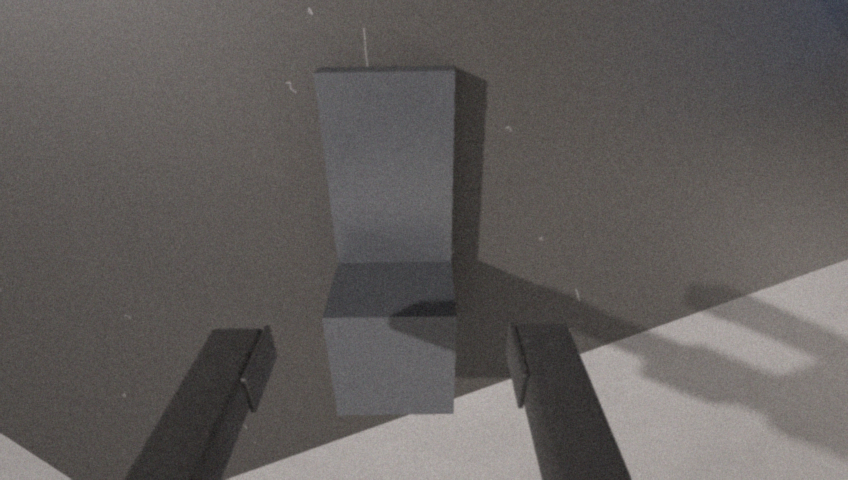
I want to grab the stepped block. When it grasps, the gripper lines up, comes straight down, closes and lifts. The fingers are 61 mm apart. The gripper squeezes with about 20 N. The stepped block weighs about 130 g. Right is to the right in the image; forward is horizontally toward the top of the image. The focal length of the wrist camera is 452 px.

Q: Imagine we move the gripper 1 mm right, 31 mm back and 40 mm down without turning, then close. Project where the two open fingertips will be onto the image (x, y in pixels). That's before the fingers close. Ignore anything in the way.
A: (319, 328) and (483, 325)

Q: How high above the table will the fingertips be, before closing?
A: 39 mm

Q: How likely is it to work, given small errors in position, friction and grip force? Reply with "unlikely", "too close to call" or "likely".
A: likely
